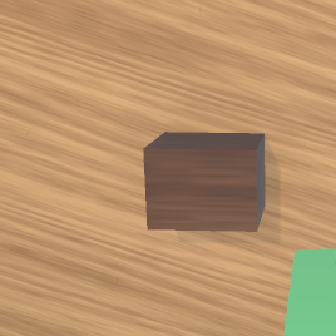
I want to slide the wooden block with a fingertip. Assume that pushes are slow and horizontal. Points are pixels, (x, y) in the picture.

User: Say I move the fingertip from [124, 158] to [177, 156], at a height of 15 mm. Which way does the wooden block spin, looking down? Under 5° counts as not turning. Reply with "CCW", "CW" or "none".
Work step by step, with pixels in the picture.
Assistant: In the picture, it goes mostly right.
The center of mass is at [208, 179].
The push's line passes above the center of mass.
Pushing right, above the center of mass, turns it clockwise.
Answer: CW
